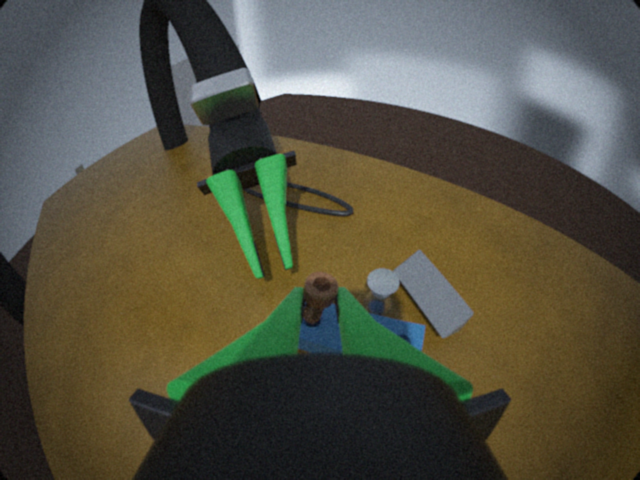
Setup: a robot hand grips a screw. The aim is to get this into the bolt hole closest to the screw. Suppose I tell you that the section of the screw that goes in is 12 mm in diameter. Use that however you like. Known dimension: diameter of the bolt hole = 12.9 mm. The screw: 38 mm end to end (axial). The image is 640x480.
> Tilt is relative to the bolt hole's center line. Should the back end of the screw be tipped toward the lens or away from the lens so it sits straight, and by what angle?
Away from the lens, 3°

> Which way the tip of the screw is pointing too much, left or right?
It points too much to the left.

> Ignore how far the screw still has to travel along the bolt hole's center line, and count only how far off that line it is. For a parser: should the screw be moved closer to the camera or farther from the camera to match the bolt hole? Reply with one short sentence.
It should be moved farther from the camera.

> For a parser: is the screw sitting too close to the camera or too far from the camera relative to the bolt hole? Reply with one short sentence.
It is too close to the camera.

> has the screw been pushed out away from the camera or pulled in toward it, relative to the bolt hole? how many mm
pulled in toward the camera, 4 mm
